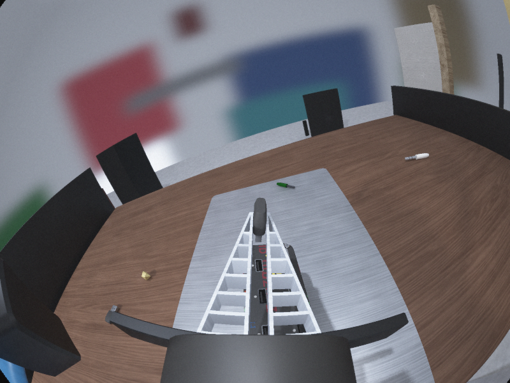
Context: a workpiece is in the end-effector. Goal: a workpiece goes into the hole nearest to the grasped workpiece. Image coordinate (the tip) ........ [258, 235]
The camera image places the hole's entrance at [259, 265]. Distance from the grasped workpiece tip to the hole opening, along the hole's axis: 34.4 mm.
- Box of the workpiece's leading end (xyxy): [254, 228, 261, 242]
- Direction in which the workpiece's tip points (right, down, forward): [-0.05, 0.75, 0.66]
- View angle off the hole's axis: 39°
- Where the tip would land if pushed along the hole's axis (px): [258, 265]

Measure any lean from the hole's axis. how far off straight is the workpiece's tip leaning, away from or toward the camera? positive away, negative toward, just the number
+12°

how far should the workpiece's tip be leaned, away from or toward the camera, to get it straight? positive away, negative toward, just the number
-12°

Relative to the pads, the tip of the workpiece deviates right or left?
Left

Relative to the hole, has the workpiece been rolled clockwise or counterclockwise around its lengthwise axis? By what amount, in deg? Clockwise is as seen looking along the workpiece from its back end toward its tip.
Clockwise, 5°

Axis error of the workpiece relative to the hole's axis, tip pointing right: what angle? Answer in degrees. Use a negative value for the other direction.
-3
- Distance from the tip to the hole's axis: 0.5 mm
